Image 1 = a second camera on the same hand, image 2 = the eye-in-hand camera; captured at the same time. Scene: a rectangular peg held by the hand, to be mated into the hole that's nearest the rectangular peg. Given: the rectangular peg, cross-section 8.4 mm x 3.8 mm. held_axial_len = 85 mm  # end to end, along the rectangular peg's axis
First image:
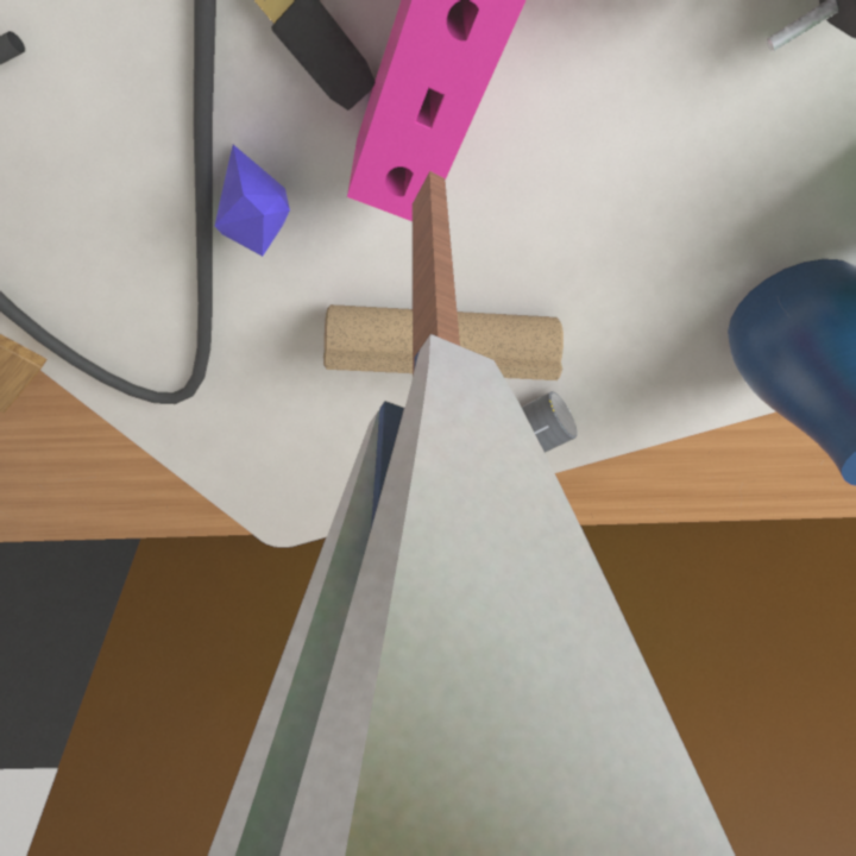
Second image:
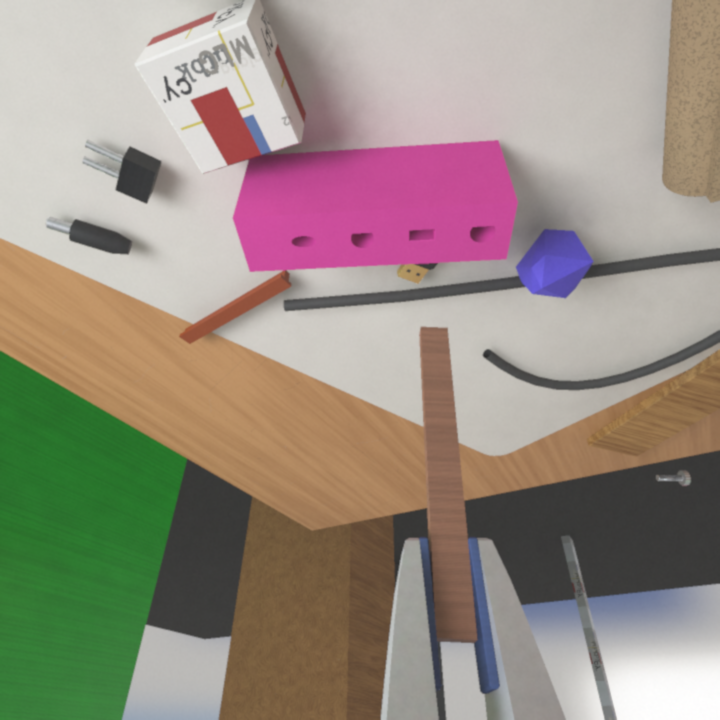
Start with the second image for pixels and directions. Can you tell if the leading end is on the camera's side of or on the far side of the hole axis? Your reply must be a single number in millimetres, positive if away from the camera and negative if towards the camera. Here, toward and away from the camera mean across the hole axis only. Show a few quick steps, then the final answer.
The second image: leading end at (433, 331), hole at (422, 235)
The first image: leading end at (428, 191), hole at (429, 108)
Let g be the gap along the axis, d the offset away from the second image's camera, and s the offset to the right in the second image
s ≈ 0.4 mm
In the second image it looks 29.2 mm out along the axis: 0.61 g + 0.79 d = 29.2
In the first image it looks -0.7 mm across the axis (right is positive): -0.95 d - 0.31 s = -0.7
Solving: g = 47.1 mm, d = 0.6 mm
=> +0.6

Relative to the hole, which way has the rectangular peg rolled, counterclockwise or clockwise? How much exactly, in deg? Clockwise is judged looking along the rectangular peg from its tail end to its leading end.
clockwise, 5°

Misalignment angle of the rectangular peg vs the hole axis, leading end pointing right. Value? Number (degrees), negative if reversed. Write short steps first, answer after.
Leading end at (433, 331)
50 mm back along its center line: (443, 480)
If it were straight, that would be at (449, 480)
The difference has a component of 5.4 px left
At about 4.05 px/mm, that's 5.4 / 4.05 = 1.3 mm
Its tail end leans asin(1.3 / 50) = 1° that way, so its leading end points right
=> +1

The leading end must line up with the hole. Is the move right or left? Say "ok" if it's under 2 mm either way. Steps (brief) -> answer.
Leading end at (433, 331), hole at (422, 235)
Gap along the axis ≈ 46.8 mm
Pushed straight in, it lands at (423, 236)
Its miss has a component of 1.1 px right
Scale that way ≈ 2.74 px/mm
Offset = 1.1 / 2.74 = 0.4 mm
=> ok

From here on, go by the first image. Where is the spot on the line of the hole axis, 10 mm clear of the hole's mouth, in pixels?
(429, 123)

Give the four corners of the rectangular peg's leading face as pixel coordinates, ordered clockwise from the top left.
(429, 170), (445, 178), (427, 211), (411, 203)

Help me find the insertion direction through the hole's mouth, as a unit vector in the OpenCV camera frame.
[-0.01, -0.74, 0.67]

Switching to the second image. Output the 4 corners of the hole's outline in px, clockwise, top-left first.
(409, 231), (434, 229), (434, 239), (409, 241)

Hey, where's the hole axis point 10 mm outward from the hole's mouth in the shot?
(423, 253)

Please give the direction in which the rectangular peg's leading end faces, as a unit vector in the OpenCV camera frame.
[0.04, -0.78, 0.62]

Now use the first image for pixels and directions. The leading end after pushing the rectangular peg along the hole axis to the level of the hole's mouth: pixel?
(426, 109)
